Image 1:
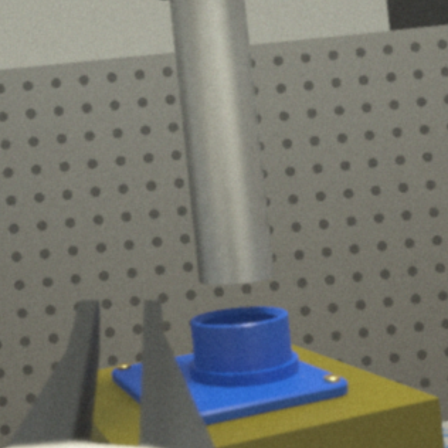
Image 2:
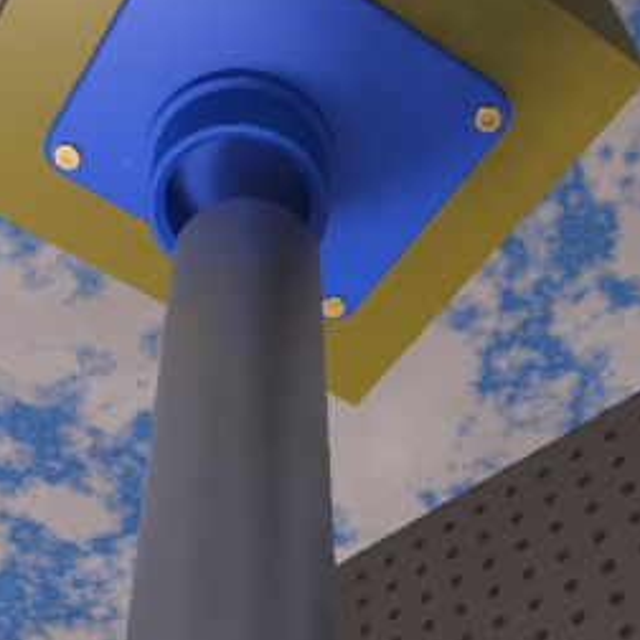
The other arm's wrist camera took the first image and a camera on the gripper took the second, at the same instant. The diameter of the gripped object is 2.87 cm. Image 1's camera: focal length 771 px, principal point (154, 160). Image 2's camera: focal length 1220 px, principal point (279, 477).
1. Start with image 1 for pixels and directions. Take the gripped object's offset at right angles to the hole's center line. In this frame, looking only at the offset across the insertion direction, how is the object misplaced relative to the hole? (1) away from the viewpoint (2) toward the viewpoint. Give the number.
1
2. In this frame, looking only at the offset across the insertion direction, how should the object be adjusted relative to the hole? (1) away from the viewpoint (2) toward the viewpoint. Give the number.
2
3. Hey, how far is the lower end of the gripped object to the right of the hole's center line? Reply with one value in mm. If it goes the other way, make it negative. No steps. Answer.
0.7
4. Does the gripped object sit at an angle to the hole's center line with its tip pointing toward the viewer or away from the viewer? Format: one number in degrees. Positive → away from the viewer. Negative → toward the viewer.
0
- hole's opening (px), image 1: (238, 315)
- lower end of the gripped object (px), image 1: (236, 278)
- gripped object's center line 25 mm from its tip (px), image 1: (229, 212)
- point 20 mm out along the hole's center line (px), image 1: (232, 262)
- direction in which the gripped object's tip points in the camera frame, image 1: [0.10, 0.99, -0.02]
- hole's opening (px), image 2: (237, 210)
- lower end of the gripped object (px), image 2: (246, 264)
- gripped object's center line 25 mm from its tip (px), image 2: (243, 339)
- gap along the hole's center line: 13.4 mm
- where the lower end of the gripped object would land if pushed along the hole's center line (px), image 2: (247, 229)
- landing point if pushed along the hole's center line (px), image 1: (240, 313)
